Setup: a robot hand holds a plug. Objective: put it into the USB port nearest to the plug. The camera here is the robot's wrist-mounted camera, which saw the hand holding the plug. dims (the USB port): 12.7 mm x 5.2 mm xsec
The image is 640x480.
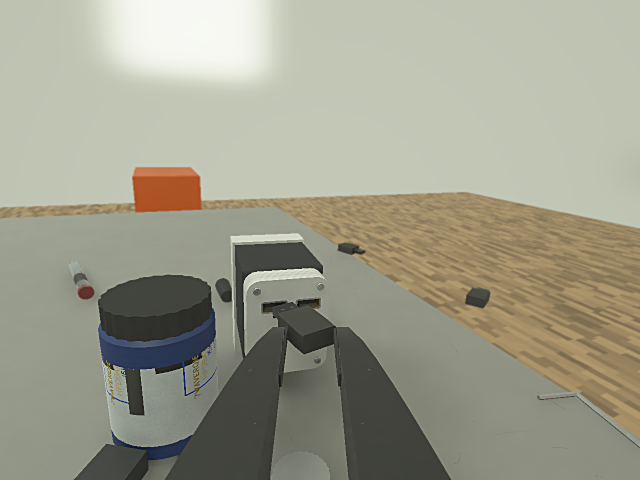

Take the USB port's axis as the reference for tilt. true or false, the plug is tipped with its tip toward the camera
true
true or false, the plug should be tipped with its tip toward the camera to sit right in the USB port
false
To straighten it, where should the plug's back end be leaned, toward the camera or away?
It should be leaned toward the camera.
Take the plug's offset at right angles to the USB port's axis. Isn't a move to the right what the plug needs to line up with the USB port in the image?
No
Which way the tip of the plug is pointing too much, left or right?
It points too much to the left.
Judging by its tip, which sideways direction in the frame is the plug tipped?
Left
